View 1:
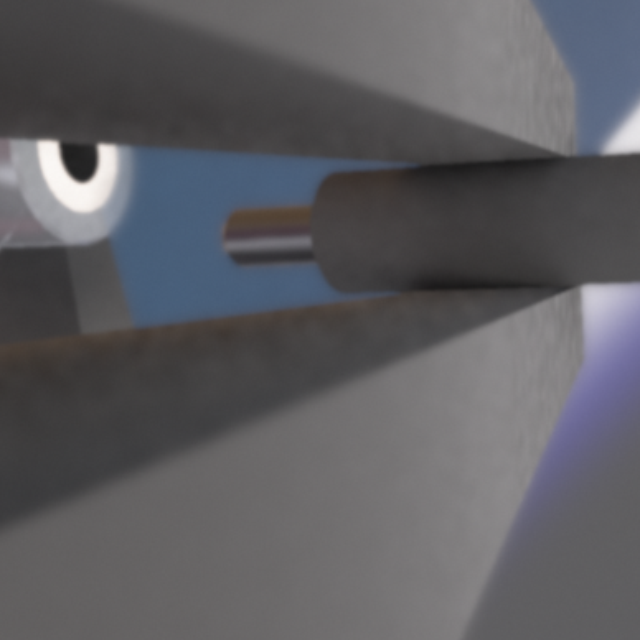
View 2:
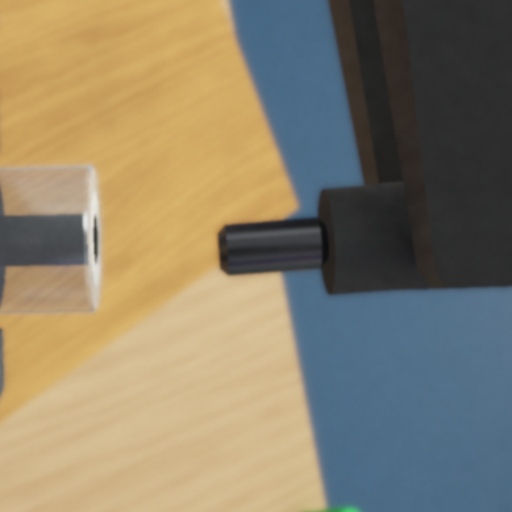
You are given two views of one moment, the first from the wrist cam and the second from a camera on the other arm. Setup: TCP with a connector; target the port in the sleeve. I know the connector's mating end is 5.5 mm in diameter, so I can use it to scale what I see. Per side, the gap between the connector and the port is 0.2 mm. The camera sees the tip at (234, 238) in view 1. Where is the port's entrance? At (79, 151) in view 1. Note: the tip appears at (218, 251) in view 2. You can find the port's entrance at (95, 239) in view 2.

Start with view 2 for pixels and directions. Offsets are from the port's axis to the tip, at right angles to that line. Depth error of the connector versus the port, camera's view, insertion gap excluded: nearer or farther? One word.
nearer

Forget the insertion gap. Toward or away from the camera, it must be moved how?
Away from the camera

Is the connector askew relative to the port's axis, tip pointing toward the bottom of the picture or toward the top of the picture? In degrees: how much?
4° down

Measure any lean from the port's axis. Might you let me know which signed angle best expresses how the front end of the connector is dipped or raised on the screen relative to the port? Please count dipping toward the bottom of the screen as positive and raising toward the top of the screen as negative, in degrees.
+4°

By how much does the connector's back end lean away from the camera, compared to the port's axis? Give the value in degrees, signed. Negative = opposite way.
1

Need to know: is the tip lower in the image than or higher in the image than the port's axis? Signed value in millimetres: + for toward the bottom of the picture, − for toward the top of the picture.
1.5
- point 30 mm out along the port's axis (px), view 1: (388, 136)
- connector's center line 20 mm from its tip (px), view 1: (435, 228)
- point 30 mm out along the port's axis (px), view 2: (364, 234)
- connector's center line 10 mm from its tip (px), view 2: (315, 243)
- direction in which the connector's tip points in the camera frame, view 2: [-0.99, 0.07, 0.10]
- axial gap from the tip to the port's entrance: 13.7 mm
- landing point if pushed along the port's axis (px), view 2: (87, 253)
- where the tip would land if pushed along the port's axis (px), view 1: (100, 242)

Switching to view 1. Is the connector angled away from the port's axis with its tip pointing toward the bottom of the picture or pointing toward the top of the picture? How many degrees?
1° down
